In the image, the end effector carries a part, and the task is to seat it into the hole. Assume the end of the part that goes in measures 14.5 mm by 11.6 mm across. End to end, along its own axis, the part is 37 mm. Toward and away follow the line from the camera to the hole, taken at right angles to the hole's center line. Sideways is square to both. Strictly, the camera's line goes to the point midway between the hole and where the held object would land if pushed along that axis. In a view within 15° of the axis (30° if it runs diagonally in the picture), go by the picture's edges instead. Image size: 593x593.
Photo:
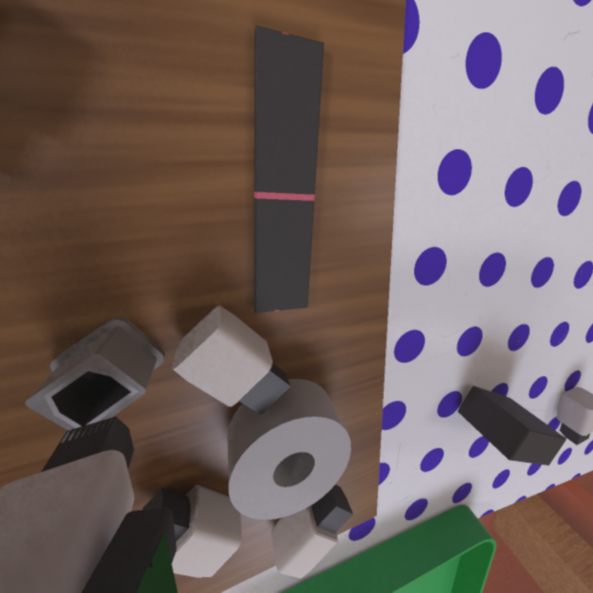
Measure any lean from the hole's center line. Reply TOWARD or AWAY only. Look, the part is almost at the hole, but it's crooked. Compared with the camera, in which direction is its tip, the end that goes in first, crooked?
AWAY
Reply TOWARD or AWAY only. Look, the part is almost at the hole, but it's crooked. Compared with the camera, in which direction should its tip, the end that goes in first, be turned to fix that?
TOWARD
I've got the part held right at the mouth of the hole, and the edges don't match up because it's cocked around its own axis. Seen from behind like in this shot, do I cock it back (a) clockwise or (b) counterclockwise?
b
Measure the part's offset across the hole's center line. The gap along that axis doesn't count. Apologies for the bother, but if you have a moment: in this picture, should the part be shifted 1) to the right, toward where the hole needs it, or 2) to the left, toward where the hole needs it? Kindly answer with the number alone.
2
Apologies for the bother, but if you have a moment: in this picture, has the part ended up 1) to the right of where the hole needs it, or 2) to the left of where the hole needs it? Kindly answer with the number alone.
1
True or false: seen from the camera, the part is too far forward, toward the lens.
False
